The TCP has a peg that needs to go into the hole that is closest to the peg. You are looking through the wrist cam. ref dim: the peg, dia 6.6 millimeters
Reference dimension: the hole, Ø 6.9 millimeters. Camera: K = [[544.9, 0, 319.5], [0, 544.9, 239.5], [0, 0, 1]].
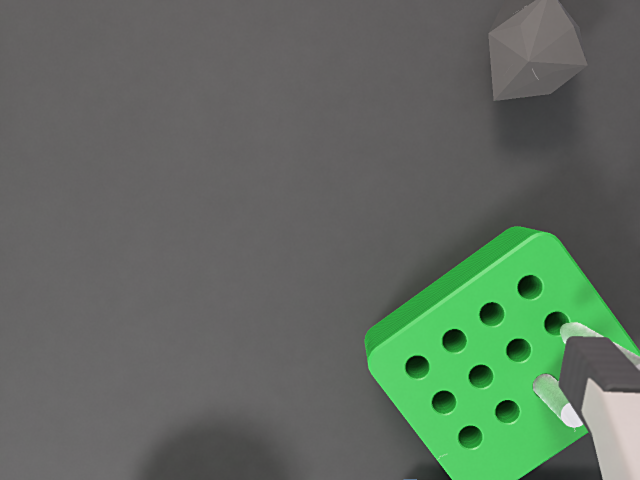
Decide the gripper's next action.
It's lined up and straight, so slide it straight in.

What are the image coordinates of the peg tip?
[568, 331]

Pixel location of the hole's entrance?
[557, 323]

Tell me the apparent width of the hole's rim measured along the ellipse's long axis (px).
25

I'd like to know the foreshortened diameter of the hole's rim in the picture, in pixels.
24

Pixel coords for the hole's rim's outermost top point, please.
[557, 311]

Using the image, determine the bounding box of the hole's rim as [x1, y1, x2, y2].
[544, 311, 569, 335]

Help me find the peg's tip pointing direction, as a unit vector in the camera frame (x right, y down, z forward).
[0.04, -0.09, 0.99]

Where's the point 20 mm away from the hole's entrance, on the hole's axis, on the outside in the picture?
[590, 344]

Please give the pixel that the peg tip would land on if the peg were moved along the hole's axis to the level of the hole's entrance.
[557, 324]

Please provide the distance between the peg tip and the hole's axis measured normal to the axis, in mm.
0.0
